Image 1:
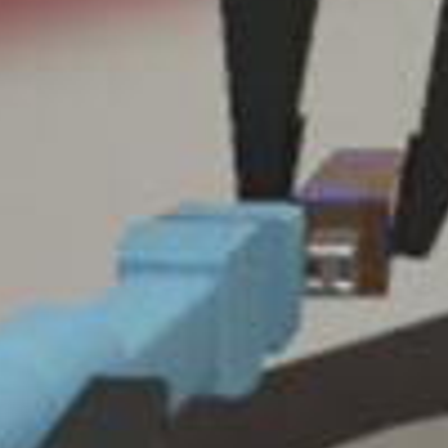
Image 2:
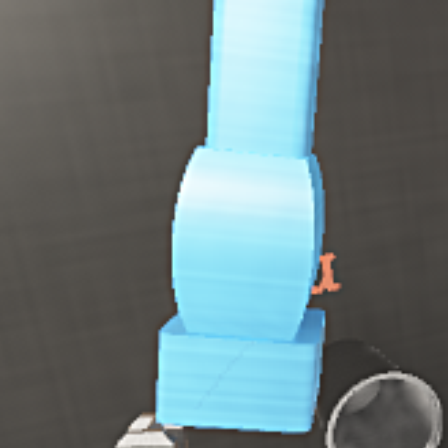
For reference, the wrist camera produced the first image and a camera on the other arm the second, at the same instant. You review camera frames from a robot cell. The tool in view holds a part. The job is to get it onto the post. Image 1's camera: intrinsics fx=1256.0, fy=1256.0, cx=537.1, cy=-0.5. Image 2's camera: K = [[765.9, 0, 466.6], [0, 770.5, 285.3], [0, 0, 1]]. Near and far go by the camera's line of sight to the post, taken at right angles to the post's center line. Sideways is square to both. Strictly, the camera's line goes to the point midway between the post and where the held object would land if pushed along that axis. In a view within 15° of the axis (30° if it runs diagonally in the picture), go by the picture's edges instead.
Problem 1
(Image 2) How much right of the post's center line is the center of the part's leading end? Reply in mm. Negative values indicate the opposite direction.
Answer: 9.4
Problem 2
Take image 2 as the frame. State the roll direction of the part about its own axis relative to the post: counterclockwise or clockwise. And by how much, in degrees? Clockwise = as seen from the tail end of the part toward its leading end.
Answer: 0°
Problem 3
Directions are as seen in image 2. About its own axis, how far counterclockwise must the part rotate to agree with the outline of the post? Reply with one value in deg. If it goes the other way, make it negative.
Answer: 0
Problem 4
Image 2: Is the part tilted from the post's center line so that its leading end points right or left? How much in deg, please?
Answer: Left, 6°
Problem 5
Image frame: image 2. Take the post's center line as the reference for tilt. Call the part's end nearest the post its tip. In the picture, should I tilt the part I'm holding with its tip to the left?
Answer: No
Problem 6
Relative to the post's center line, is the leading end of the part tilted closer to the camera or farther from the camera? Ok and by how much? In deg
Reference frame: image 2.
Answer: Closer, 1°
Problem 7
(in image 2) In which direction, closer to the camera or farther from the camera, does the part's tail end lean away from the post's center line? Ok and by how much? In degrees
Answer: Farther, 1°
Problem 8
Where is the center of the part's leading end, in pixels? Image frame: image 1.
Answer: [238, 267]
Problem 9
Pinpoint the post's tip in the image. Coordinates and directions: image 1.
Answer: [327, 273]
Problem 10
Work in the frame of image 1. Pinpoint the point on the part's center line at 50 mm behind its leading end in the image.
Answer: [68, 408]
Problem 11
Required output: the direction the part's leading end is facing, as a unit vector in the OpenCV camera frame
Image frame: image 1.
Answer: [0.01, 0.01, 1.00]
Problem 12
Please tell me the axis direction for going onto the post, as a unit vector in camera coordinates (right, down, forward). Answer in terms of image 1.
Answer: [-0.09, 0.05, 0.99]
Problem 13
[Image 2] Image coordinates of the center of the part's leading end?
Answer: [244, 403]
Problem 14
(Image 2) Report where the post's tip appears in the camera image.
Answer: [151, 422]
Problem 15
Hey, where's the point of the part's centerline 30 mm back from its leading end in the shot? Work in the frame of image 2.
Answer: [264, 112]
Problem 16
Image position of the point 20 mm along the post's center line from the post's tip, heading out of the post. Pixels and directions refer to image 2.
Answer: [135, 235]
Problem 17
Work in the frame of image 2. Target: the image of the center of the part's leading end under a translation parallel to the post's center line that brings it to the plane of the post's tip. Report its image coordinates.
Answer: [245, 423]
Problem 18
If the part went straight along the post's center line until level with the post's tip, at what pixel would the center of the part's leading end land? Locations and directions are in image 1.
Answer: [241, 264]
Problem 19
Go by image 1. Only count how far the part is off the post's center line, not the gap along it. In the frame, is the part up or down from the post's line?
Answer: It's up from the line in the frame.
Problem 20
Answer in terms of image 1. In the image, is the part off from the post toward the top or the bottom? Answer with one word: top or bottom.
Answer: top
